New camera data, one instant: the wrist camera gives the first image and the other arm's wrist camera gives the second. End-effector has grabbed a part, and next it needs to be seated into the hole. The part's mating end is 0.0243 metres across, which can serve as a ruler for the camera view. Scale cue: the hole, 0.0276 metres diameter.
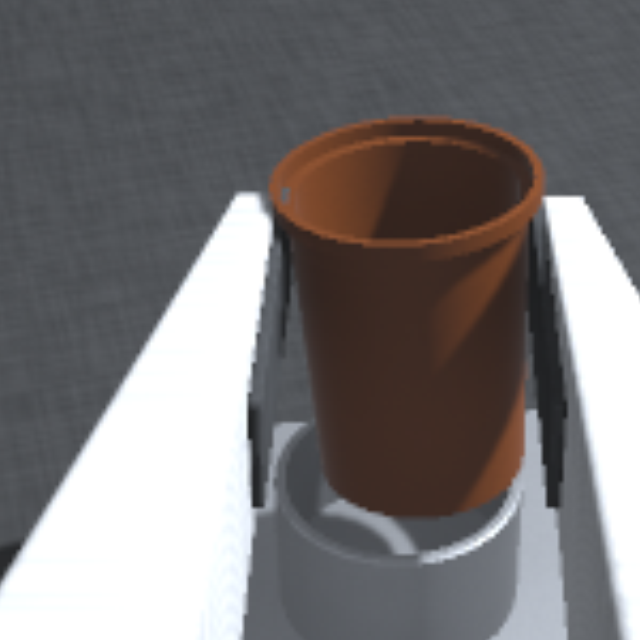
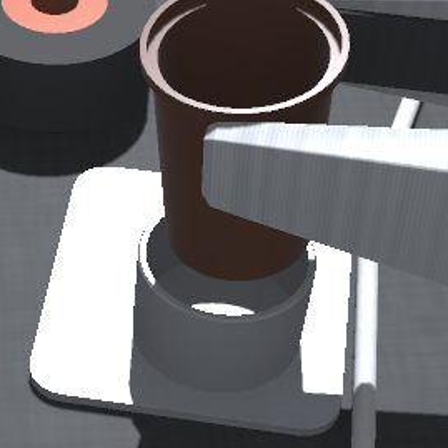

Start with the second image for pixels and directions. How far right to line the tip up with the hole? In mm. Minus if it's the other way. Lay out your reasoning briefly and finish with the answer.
Tip at (238, 226), hole at (227, 254)
Gap along the axis ≈ 4.0 mm
Pushed straight in, it lands at (236, 243)
Its miss has a component of 7.3 px right
Scale that way ≈ 5.95 px/mm
Offset = 7.3 / 5.95 = 1.2 mm
So: -1.2

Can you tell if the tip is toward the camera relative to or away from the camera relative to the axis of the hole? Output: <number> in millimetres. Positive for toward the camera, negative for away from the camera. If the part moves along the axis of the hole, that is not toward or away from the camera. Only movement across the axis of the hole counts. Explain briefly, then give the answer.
The second image: tip at (238, 226), hole at (227, 254)
The first image: tip at (422, 453), hole at (398, 472)
Let g be the gap along the axis, d the offset away from the second image's camera, and s the offset to the right in the second image
s ≈ 1.2 mm
In the second image it looks 4.8 mm out along the axis: 0.71 g + 0.7 d = 4.8
In the first image it looks 2.8 mm across the axis (right is positive): 1.0 d + 0.07 s = 2.8
Solving: g = 4.1 mm, d = 2.7 mm
So: -2.7

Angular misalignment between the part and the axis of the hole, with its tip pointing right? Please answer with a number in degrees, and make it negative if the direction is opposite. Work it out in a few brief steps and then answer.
Tip at (238, 226)
30 mm back along its center line: (242, 84)
If it were straight, that would be at (261, 79)
The difference has a component of 17.9 px left
At about 6.73 px/mm, that's 17.9 / 6.73 = 2.7 mm
Its back end leans asin(2.7 / 30) = 5° that way, so its tip points right
So: 5

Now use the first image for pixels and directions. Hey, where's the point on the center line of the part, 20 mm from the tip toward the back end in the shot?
(414, 312)

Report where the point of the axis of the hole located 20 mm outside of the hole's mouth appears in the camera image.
(399, 342)

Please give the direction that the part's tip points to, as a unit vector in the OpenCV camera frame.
[0.04, 0.89, 0.46]

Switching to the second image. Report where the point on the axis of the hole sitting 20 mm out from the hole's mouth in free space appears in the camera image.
(240, 162)

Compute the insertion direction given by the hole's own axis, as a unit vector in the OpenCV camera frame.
[-0.01, 0.60, 0.80]

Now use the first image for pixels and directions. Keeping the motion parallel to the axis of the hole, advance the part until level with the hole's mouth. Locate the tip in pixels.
(422, 478)

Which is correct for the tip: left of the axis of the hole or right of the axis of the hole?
right

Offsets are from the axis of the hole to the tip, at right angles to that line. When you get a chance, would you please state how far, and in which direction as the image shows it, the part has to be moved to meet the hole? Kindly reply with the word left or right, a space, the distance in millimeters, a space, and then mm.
left 2.8 mm

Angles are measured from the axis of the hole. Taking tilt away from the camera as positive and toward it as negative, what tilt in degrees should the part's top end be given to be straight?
-5°

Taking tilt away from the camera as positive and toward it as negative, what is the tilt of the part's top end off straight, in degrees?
+5°

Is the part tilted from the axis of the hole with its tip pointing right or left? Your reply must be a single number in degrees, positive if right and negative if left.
3

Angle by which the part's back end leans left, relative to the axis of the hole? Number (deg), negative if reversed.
3
